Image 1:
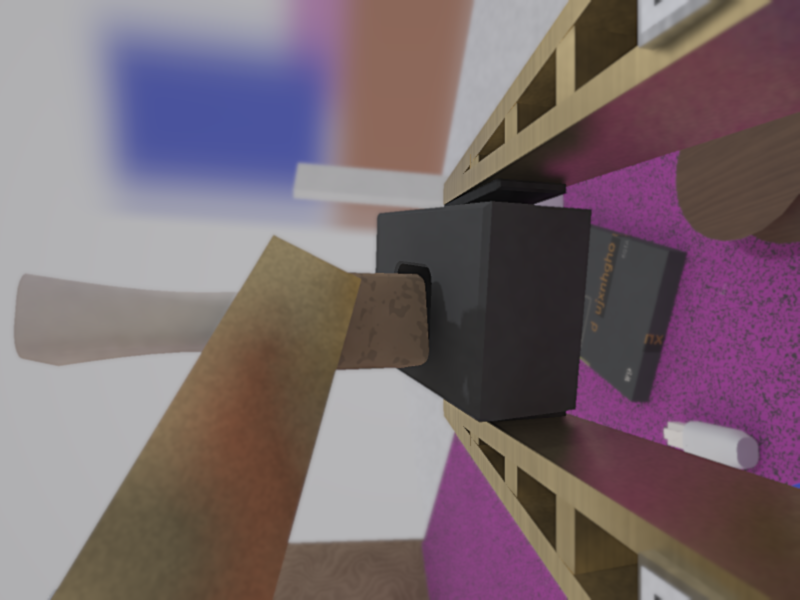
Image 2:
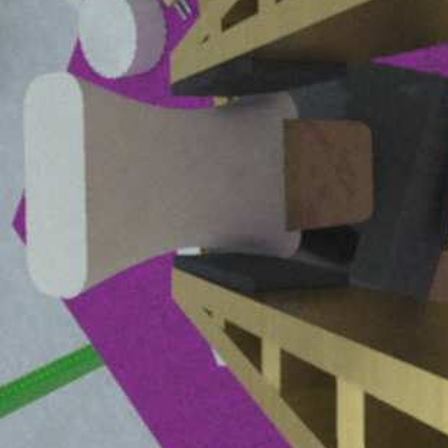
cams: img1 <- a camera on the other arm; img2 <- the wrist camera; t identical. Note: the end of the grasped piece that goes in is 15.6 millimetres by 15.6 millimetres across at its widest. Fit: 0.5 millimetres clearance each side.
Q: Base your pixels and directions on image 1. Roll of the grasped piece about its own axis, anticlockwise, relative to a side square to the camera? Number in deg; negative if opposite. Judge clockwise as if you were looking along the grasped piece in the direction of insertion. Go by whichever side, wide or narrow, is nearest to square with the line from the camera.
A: 8
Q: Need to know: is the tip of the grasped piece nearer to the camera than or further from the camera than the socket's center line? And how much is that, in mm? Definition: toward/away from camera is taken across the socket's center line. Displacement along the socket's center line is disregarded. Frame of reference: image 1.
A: Nearer, 6 mm
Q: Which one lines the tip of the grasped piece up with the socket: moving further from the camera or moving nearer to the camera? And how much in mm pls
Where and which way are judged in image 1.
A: Further, 6 mm
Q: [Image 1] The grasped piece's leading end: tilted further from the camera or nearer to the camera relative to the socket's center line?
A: Nearer
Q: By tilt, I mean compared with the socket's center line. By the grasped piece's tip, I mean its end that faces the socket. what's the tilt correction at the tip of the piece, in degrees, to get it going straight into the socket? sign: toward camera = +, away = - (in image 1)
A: -2°
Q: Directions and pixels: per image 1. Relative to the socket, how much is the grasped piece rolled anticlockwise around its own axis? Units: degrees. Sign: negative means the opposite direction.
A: 17
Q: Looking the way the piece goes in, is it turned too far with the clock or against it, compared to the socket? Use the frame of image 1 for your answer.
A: Against it
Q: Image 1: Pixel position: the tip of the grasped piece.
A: (409, 323)
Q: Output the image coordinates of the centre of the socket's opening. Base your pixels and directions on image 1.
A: (410, 307)
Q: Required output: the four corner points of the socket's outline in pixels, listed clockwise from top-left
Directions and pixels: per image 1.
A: (395, 262), (431, 267), (427, 358), (392, 340)
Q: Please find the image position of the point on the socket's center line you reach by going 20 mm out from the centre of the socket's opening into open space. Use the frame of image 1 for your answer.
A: (308, 309)
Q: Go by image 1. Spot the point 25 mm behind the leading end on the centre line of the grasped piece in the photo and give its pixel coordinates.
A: (268, 323)
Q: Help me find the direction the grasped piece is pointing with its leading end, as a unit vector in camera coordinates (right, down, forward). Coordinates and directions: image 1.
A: [0.93, 0.01, 0.37]
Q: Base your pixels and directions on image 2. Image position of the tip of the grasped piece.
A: (329, 171)
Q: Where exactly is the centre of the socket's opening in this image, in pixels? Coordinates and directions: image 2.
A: (317, 205)
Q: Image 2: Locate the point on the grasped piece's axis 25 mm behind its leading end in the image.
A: (231, 176)
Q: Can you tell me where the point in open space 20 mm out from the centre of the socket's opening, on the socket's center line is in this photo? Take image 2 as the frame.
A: (247, 209)
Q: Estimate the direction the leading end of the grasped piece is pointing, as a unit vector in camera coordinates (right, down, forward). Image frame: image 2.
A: [0.74, -0.01, 0.67]
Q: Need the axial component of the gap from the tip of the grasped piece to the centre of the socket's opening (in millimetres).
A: 3 mm
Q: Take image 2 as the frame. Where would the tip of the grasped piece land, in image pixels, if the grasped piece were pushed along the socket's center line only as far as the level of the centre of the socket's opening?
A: (338, 171)
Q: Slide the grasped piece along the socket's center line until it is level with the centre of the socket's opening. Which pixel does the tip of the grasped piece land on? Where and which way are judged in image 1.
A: (424, 322)
